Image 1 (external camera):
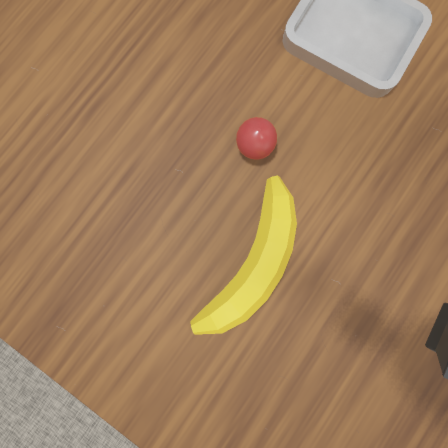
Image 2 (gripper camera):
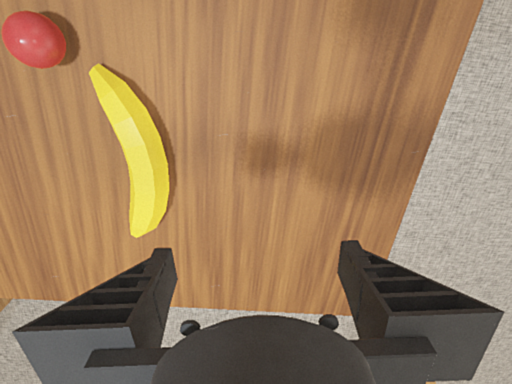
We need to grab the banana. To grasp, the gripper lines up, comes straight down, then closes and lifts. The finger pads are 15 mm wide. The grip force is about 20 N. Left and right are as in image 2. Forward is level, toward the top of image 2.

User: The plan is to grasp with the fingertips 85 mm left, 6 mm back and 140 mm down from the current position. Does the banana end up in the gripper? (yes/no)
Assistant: yes

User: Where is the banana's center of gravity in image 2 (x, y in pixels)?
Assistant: [140, 164]
